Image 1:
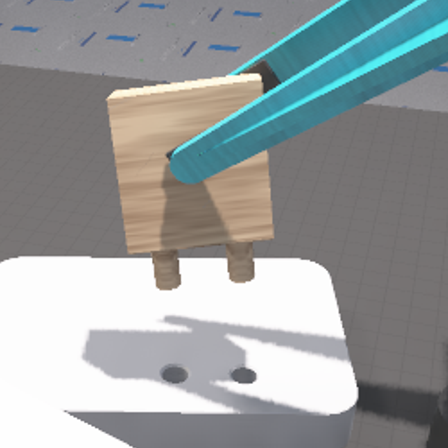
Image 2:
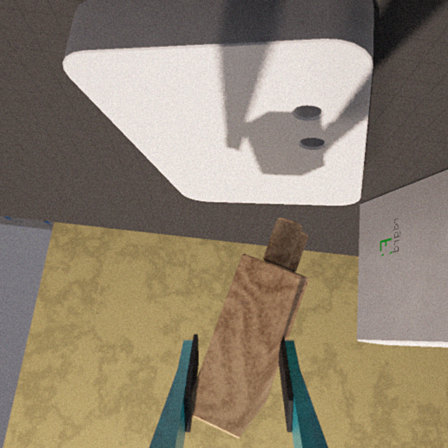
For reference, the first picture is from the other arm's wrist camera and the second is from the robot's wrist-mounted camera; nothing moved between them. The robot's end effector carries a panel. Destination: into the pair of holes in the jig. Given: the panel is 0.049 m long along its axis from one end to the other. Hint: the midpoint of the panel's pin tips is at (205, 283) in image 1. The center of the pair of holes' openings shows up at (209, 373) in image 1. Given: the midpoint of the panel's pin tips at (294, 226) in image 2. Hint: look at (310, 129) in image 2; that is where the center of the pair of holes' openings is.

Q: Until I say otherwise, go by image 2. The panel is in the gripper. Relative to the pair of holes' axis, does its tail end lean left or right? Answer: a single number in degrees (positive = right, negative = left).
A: -16
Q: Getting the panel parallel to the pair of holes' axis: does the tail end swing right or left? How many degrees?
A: 16 degrees right
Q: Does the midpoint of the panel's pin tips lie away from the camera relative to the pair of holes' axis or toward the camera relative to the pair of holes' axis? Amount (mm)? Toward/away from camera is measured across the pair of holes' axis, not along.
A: 2 mm away
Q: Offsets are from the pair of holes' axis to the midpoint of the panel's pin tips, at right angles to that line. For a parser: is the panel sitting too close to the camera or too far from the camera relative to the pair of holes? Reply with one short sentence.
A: It is too far from the camera.
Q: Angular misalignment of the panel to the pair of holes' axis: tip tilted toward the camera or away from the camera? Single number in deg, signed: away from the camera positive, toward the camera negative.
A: -9
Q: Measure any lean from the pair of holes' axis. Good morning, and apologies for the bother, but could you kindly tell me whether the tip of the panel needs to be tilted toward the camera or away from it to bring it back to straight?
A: Away
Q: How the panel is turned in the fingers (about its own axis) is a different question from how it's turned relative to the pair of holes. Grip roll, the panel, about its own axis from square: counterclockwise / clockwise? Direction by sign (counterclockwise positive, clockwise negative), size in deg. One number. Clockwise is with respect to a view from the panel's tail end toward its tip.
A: 13
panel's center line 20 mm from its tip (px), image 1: (197, 206)
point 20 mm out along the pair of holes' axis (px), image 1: (212, 314)
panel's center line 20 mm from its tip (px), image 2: (269, 298)
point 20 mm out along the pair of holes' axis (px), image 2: (306, 197)
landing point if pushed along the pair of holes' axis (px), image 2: (300, 133)
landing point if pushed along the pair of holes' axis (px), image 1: (201, 366)
